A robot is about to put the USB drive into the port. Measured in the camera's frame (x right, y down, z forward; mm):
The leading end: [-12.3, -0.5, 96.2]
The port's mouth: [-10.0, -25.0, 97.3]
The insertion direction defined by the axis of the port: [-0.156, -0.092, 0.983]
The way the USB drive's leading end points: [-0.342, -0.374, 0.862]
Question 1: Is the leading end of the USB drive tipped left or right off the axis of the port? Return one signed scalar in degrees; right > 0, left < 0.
-11
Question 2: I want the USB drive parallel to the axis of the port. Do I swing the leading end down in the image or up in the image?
down
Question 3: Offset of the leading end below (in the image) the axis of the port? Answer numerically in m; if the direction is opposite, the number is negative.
0.0243
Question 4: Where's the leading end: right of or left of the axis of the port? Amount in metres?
left, 0.0028 m
